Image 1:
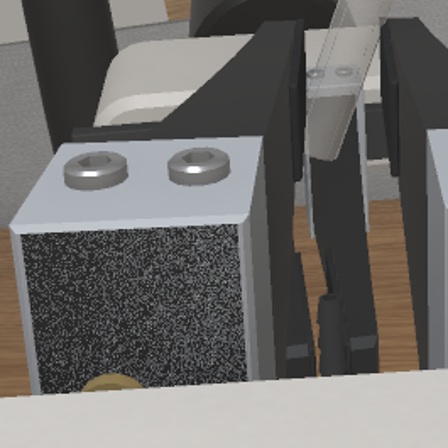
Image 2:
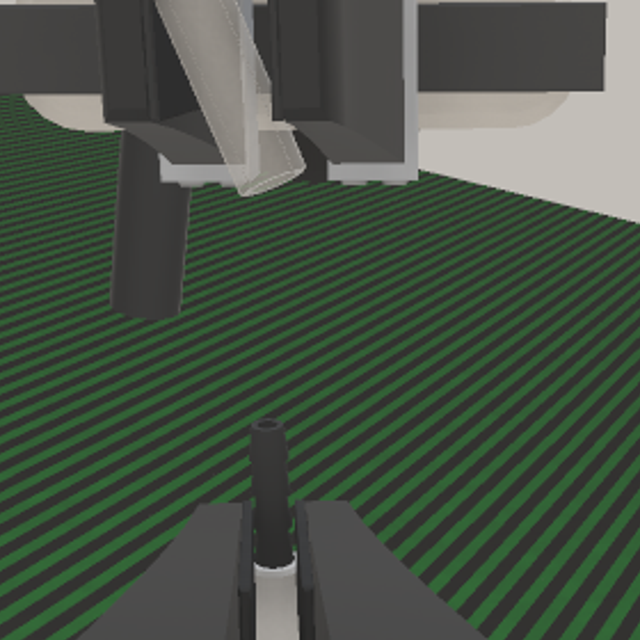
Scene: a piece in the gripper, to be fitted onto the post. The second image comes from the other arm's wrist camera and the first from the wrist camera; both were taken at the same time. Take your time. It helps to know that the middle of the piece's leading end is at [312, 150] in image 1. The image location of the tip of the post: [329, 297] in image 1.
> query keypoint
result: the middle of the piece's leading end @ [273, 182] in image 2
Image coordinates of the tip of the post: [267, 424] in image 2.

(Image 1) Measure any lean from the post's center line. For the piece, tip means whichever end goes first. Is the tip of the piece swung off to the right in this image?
No.
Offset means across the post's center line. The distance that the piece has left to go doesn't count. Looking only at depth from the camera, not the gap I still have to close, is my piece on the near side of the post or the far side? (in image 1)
It's on the near side.
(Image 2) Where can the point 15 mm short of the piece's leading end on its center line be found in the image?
[223, 66]
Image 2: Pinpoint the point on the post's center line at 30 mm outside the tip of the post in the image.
[254, 195]
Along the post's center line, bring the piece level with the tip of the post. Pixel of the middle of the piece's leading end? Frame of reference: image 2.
[285, 409]
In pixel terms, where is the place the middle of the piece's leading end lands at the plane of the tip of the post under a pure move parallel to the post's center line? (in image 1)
[319, 309]
